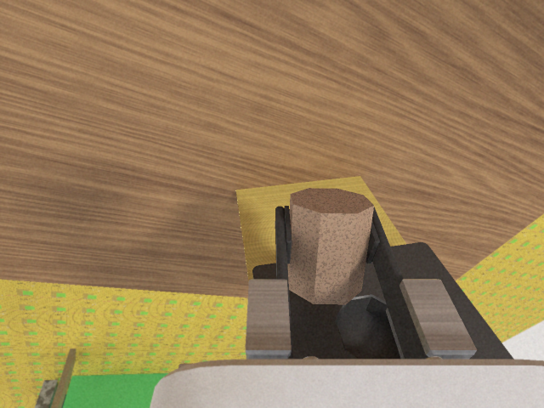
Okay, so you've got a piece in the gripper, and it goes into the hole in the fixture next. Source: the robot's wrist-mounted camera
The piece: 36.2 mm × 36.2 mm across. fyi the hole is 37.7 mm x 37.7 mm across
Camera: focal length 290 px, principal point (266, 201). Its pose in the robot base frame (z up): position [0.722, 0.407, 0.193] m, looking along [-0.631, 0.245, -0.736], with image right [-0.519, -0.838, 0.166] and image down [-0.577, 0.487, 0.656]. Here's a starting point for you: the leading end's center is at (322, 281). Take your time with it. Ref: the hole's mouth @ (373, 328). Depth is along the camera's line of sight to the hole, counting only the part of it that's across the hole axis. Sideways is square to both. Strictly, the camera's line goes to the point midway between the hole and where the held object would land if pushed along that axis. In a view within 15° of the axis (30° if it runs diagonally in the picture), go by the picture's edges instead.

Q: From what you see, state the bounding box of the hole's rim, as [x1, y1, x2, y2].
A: [337, 296, 411, 366]

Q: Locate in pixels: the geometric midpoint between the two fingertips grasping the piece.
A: (323, 216)

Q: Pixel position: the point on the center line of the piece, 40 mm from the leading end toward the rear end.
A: (329, 209)

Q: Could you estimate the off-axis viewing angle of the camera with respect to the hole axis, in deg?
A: 30°

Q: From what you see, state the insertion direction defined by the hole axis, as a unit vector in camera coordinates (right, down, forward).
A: [0.01, 0.75, 0.67]

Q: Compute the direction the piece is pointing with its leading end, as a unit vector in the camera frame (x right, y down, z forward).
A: [-0.01, 0.94, 0.33]

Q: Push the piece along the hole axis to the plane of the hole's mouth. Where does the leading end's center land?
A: (316, 308)

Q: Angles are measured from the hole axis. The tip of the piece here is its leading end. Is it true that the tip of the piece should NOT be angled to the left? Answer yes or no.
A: no

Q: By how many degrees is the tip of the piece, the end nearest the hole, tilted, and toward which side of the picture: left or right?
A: 10° to the right

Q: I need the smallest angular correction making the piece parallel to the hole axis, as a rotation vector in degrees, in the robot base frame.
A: [-11, -19, 5]

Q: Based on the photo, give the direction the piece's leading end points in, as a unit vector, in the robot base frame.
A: [-0.74, 0.55, 0.37]

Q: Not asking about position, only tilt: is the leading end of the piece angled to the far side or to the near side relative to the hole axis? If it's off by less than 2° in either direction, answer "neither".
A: near side

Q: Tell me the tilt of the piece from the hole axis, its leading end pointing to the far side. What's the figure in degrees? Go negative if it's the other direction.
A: -21

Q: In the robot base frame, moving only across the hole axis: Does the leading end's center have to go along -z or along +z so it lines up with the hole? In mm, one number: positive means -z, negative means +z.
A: -16.7

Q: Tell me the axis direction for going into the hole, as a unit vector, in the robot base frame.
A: [-0.85, 0.52, 0.00]
